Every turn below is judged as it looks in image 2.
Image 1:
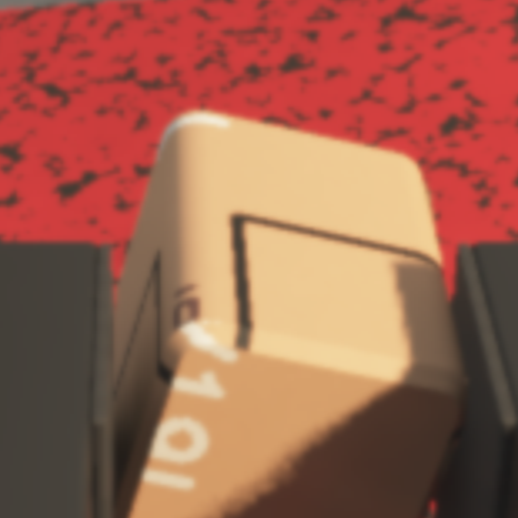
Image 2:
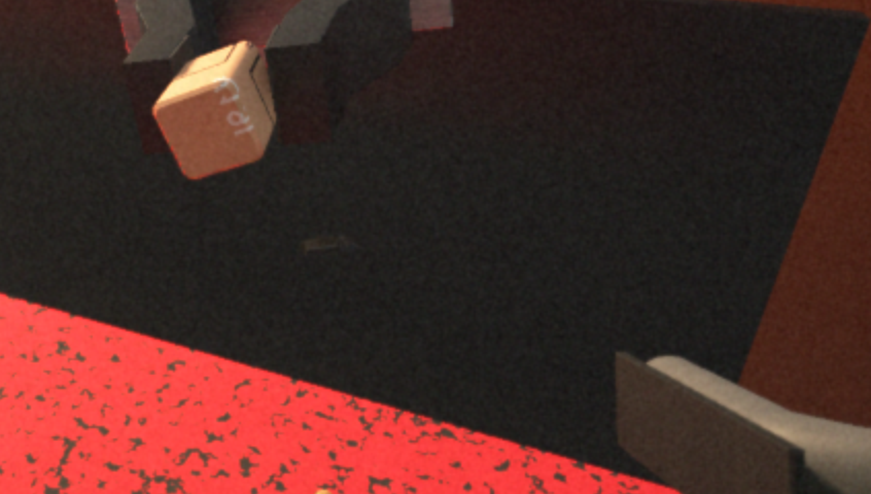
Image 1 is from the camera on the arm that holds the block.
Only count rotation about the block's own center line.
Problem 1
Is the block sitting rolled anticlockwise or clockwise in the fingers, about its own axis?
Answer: Anticlockwise
